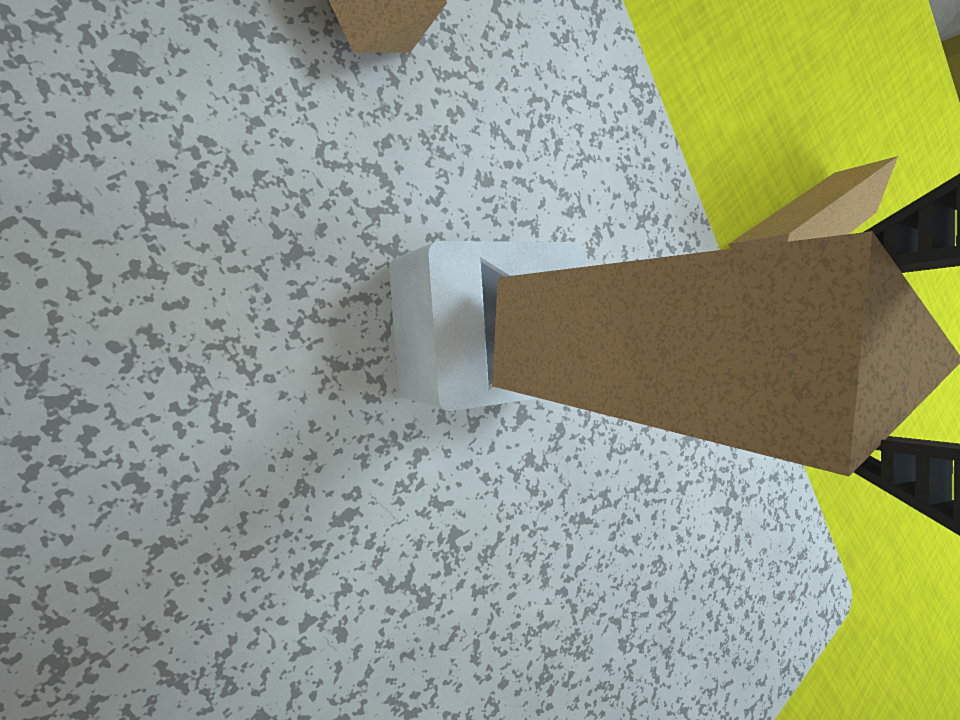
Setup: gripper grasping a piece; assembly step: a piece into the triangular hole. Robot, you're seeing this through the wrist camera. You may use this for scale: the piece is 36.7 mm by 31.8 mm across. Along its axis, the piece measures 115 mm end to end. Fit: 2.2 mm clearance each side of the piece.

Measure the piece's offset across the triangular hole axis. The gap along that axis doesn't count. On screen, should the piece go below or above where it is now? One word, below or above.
above
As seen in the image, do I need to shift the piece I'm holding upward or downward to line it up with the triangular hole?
upward
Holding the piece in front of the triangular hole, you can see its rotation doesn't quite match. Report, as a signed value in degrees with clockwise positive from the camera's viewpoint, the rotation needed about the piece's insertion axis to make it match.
-6 degrees
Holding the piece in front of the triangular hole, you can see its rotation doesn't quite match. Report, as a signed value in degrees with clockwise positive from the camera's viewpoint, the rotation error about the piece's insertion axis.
+6 degrees
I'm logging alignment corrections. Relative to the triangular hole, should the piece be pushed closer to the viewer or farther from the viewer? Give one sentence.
It should be pushed farther from the viewer.
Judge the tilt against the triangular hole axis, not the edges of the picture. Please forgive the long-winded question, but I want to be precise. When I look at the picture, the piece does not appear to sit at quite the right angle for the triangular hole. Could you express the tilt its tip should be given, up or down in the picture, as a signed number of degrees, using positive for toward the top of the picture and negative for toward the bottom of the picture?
-2°
